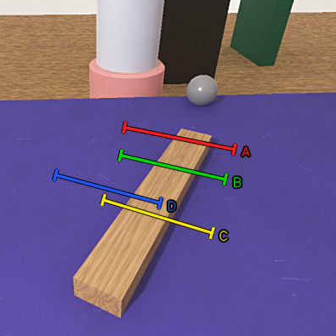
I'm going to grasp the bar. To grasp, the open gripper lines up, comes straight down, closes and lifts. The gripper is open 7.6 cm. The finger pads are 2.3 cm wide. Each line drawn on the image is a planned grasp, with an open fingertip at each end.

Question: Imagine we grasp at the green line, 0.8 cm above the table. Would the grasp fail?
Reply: No.
